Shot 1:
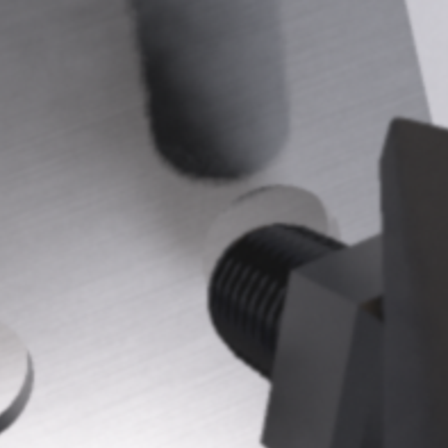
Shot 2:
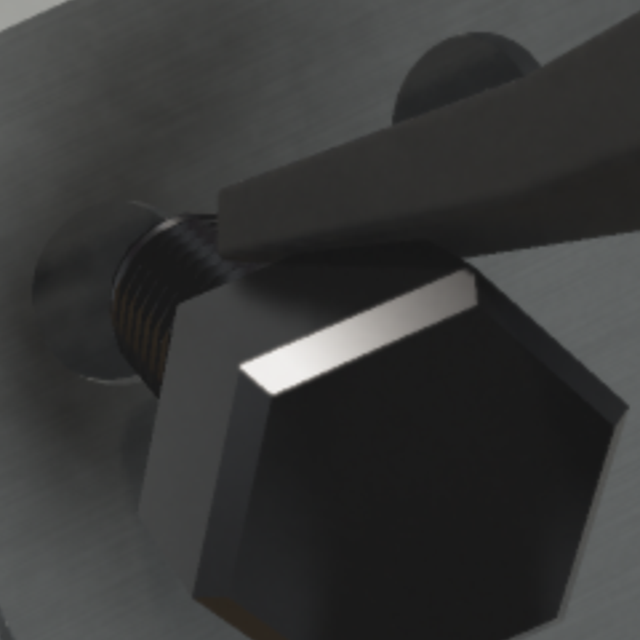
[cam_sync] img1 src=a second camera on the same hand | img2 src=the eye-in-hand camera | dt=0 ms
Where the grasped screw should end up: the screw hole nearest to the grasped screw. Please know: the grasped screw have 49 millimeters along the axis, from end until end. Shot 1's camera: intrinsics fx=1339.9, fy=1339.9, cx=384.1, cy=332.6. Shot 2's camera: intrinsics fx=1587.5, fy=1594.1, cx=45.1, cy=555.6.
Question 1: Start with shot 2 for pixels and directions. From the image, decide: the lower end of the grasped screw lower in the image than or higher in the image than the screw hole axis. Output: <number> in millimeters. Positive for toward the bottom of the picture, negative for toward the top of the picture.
-0.9

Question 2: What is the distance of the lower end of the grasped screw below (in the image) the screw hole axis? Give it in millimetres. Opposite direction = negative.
-0.9

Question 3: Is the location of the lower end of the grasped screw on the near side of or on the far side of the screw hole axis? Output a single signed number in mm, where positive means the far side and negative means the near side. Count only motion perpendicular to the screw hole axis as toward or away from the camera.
3.6

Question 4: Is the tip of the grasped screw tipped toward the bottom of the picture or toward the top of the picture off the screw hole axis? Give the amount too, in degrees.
Up, 11°

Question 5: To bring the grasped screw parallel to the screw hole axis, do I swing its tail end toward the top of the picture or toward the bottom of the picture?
Up

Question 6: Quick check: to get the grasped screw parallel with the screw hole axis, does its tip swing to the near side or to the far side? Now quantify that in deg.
Far side, 2°

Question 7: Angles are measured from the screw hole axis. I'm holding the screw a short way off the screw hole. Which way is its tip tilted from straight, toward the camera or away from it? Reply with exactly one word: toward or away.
toward
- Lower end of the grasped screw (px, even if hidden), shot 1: x=274, y=293
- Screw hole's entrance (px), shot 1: x=273, y=254
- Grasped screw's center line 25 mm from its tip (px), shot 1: x=369, y=348
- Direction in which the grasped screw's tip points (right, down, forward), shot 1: [-0.42, -0.22, 0.88]
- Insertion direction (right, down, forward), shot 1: [-0.39, -0.41, 0.83]
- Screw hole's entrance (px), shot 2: x=121, y=293
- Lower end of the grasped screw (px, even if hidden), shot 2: x=194, y=299
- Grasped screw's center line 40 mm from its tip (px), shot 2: x=367, y=461
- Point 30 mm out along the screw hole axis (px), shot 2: x=220, y=316
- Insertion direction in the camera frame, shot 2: [-0.20, -0.21, 0.96]
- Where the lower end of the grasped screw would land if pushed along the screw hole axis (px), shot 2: x=159, y=291
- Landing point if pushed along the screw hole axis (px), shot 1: x=242, y=255

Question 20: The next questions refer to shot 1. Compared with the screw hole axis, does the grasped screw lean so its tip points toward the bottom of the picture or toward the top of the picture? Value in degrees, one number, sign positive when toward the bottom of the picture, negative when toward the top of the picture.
11

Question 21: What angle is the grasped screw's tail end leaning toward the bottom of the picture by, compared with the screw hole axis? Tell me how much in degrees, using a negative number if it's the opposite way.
-11
